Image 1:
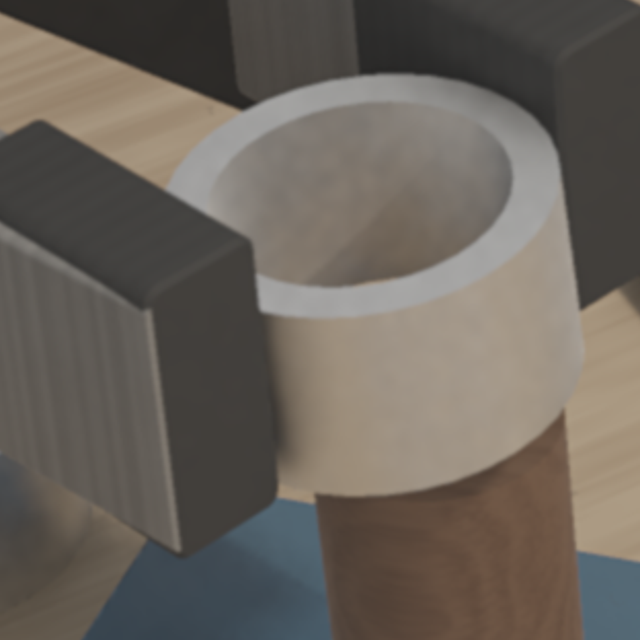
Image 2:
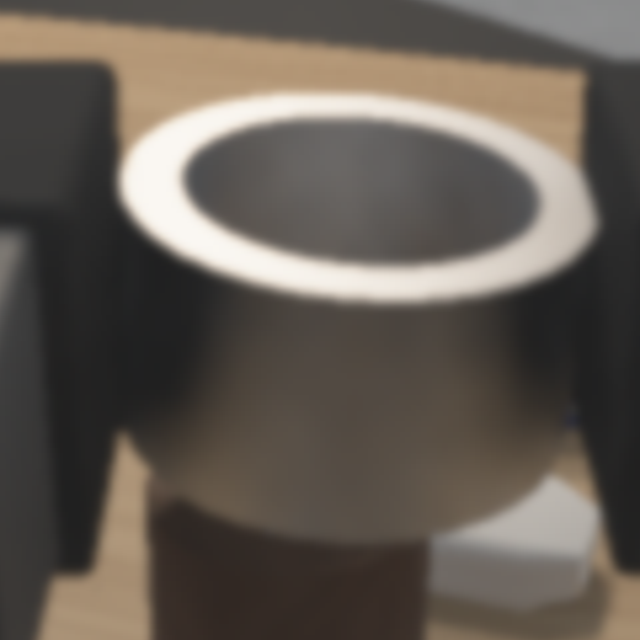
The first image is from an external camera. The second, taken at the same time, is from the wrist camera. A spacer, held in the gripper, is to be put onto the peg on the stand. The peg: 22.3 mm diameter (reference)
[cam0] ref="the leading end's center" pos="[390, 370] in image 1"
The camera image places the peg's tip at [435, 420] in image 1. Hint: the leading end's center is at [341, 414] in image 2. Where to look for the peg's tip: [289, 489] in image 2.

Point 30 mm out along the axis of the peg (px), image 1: [406, 130]
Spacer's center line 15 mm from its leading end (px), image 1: [366, 229]
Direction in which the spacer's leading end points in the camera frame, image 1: [0.10, 0.78, 0.61]
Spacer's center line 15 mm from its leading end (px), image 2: [357, 233]
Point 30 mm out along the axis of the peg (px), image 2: [293, 123]
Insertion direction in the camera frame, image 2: [-0.02, 0.92, 0.39]
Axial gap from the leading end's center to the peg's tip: 7.2 mm
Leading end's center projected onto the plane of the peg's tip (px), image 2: [339, 495]
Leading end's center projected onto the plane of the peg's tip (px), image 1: [397, 437]
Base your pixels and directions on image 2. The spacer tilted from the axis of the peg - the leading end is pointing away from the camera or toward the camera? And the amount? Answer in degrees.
Away, 1 degree
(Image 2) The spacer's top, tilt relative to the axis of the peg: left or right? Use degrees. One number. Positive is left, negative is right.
-3
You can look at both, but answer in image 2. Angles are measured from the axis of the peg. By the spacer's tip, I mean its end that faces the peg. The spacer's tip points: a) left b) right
a
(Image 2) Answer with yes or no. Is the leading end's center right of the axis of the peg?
Yes
